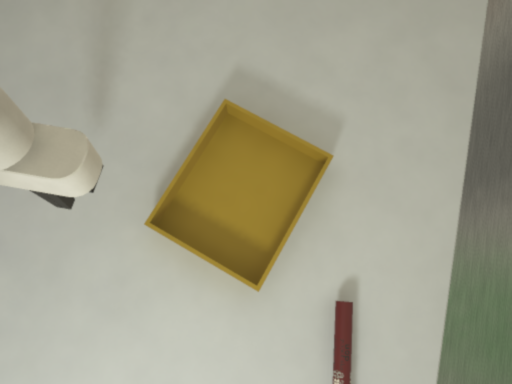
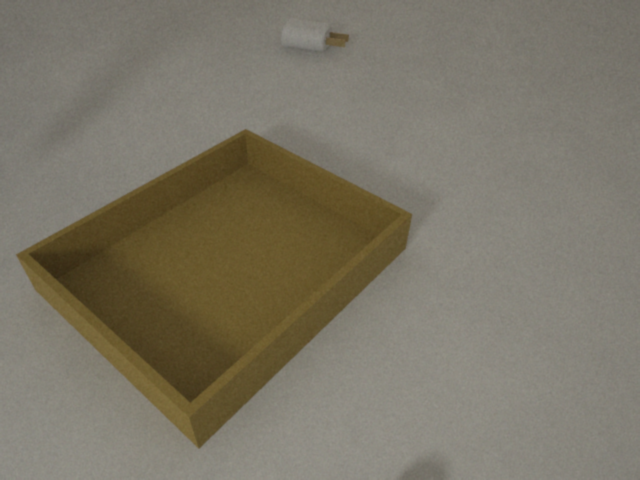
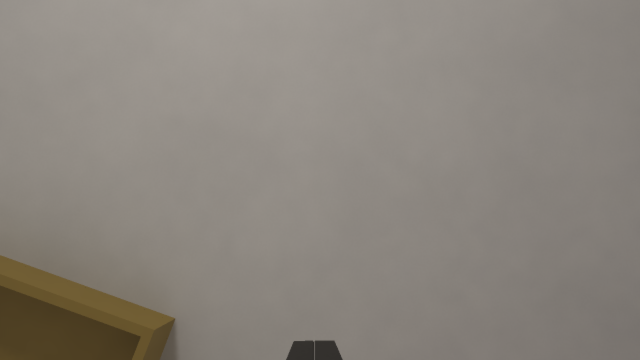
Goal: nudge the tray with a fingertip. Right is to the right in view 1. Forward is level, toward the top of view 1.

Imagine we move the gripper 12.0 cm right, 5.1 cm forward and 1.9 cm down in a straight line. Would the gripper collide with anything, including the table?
No.
